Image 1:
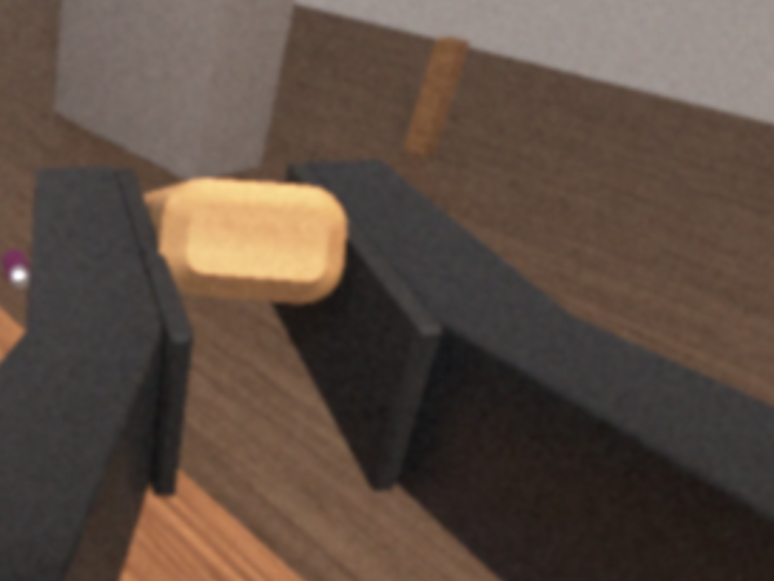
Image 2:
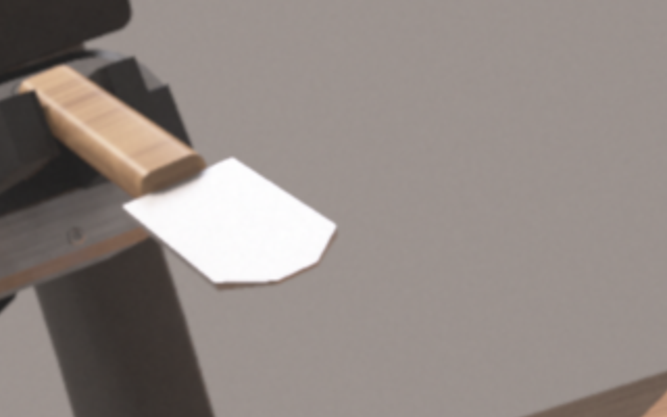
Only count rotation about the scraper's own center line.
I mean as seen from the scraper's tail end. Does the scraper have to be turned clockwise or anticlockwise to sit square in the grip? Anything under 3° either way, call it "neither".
anticlockwise
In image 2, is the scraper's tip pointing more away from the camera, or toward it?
toward
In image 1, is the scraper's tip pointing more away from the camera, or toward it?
away
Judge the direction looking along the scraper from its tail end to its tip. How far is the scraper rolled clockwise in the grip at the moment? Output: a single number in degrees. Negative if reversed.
5.6
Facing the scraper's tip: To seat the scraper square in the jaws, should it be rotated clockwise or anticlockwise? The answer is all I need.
clockwise
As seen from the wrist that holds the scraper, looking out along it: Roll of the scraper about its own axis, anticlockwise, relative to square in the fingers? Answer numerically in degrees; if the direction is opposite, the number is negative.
-5.6
